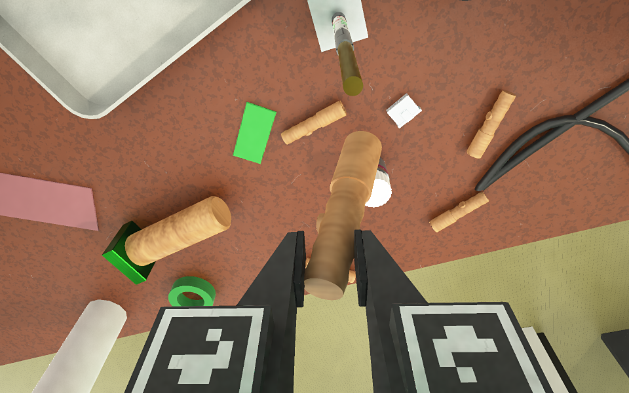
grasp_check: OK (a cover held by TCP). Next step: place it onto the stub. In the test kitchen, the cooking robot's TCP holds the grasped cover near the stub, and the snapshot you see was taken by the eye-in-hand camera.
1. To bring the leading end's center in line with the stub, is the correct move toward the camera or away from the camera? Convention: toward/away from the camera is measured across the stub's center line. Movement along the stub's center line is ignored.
toward
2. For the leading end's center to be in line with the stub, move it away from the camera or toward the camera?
toward
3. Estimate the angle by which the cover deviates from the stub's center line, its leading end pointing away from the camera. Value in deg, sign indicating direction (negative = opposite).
-11
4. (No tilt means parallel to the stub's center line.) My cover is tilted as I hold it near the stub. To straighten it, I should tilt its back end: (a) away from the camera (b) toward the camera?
b
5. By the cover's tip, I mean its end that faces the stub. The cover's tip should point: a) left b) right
a
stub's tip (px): [353, 86]
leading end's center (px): [363, 145]
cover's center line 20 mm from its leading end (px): [349, 194]
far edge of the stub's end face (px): [355, 95]
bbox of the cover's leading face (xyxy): [344, 130, 381, 159]
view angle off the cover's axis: 41°
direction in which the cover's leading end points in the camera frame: [0.26, -0.74, 0.62]
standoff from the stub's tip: 8.2 mm
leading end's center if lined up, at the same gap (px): [355, 95]
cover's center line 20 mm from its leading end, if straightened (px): [370, 180]
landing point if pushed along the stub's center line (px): [360, 133]
